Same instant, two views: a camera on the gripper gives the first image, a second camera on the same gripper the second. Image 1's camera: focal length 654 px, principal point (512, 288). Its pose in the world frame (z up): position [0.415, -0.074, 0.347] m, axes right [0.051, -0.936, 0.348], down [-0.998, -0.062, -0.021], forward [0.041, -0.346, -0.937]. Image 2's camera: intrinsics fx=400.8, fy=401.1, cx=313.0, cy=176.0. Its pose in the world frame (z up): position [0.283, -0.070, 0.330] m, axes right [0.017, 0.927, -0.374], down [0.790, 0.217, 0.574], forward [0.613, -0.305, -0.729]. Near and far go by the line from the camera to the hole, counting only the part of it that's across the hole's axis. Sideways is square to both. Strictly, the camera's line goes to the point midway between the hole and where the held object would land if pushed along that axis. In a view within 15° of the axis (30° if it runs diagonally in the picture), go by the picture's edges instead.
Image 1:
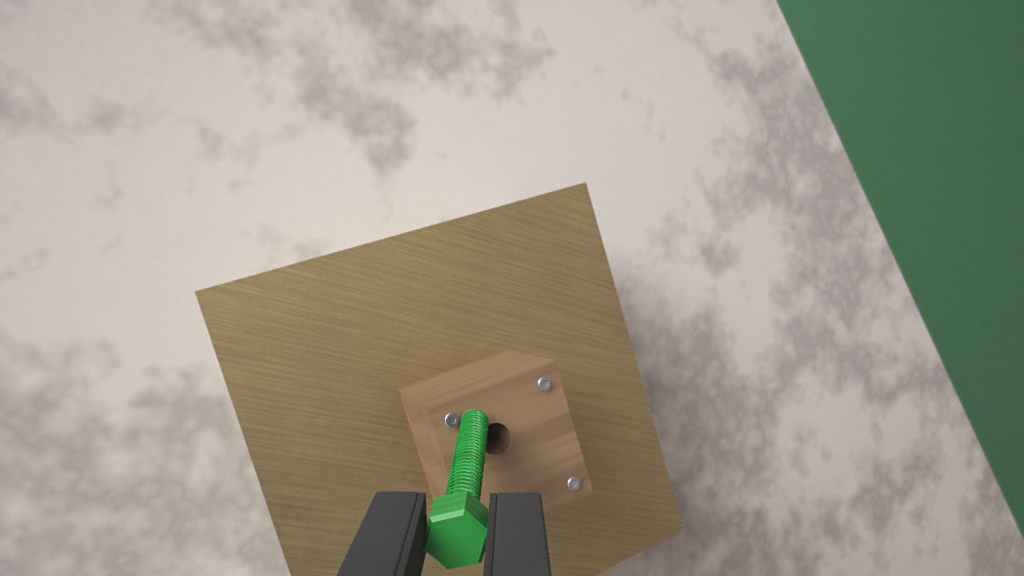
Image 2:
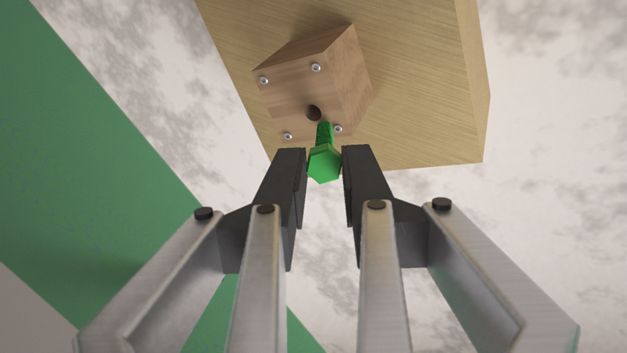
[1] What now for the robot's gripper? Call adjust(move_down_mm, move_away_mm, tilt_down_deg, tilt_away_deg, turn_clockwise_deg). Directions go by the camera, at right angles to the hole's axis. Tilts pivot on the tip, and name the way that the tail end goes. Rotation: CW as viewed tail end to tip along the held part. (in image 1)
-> adjust(1.3, 9.0, -24, 10, 0)

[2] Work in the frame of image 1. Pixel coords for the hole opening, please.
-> (495, 438)

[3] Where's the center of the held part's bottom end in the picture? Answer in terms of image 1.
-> (474, 421)

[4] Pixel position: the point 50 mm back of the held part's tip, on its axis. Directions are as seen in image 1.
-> (457, 527)

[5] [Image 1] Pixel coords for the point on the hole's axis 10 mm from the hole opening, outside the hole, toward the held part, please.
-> (507, 445)

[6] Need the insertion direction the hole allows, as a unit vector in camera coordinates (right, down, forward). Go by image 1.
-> [-0.35, 0.02, 0.94]

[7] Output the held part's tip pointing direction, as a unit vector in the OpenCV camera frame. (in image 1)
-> [0.02, -0.24, 0.97]

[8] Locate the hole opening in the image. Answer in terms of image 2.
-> (312, 112)

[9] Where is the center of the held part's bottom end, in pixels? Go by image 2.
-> (324, 128)

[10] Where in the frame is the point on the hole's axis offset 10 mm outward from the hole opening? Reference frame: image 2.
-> (304, 122)

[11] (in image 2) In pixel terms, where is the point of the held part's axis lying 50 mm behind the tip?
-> (324, 162)

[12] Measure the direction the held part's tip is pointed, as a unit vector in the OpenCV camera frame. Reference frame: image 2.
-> [0.03, -0.37, 0.93]

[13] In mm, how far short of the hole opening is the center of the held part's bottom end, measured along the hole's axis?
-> 3 mm

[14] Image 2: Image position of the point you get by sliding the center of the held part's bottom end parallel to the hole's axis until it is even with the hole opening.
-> (326, 125)

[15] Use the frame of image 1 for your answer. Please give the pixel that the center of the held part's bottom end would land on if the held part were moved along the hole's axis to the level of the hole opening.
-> (471, 419)
